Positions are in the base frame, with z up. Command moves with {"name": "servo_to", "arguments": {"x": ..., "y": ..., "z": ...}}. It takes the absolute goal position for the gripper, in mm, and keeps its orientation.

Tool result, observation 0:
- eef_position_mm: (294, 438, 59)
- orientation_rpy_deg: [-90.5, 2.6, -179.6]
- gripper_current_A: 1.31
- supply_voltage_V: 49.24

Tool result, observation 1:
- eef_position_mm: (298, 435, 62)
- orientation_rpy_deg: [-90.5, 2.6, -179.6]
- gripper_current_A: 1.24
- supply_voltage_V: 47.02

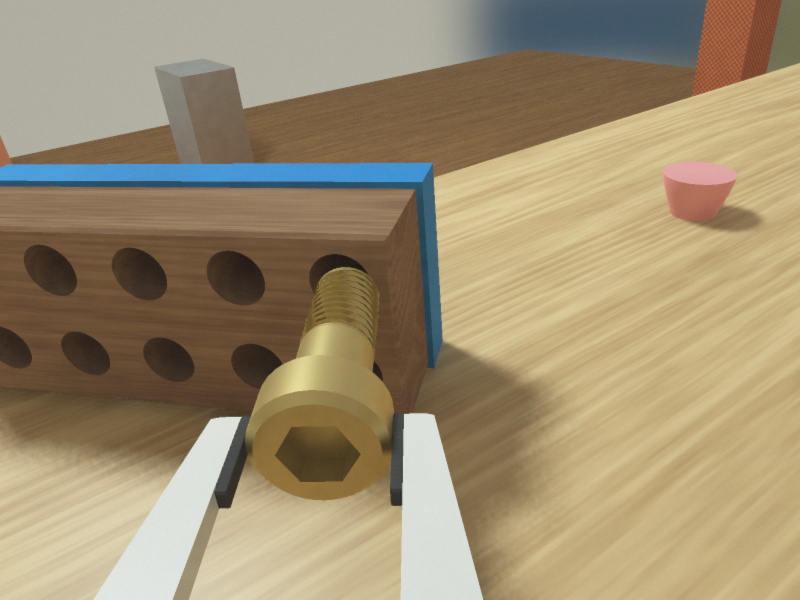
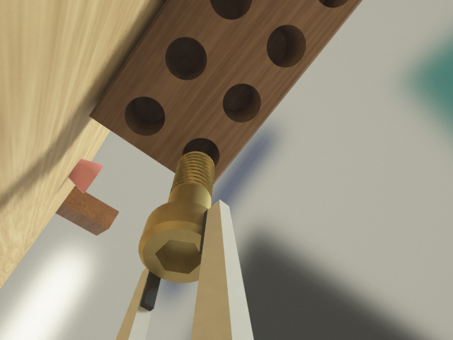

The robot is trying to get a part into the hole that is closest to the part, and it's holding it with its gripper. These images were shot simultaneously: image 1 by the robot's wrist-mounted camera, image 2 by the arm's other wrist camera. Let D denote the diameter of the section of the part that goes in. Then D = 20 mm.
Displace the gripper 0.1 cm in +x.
{"name": "servo_to", "arguments": {"x": 299, "y": 435, "z": 62}}
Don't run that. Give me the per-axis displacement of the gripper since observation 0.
(4, -3, 3)
